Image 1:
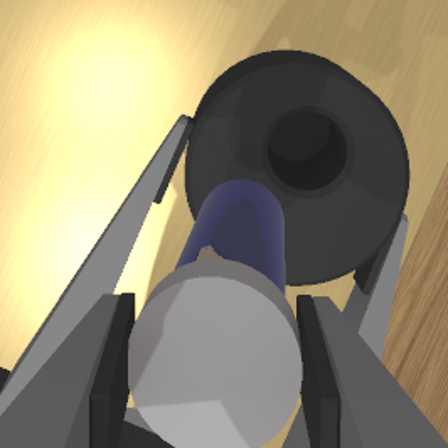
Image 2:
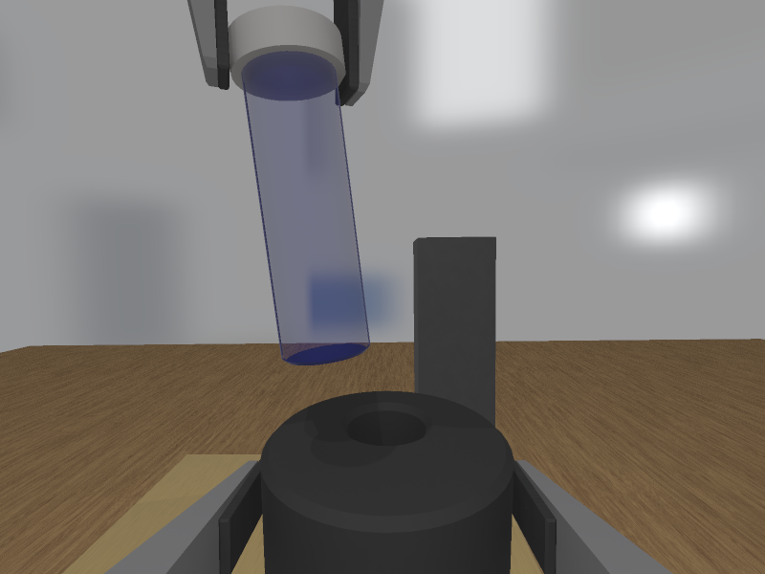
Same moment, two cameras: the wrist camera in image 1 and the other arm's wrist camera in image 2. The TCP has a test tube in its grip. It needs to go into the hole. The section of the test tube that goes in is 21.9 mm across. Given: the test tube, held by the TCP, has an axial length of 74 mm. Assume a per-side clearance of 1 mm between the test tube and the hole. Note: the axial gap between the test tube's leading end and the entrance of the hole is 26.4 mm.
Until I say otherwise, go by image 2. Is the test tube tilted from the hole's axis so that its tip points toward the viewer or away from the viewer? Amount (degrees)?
3° toward

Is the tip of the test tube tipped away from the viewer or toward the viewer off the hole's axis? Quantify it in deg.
3° toward

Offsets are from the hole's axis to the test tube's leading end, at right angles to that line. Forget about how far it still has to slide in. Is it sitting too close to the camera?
Yes

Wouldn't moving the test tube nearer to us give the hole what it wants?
No

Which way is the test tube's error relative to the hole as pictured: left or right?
Left

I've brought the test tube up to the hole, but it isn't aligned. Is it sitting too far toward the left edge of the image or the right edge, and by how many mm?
The left edge, 16 mm
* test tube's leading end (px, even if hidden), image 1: (241, 220)
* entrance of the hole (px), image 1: (308, 152)
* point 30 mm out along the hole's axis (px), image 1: (324, 184)
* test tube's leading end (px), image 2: (327, 353)
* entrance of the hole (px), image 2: (386, 421)
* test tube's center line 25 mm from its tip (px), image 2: (313, 252)
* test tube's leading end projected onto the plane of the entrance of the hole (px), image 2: (329, 454)
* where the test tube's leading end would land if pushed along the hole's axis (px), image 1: (238, 187)
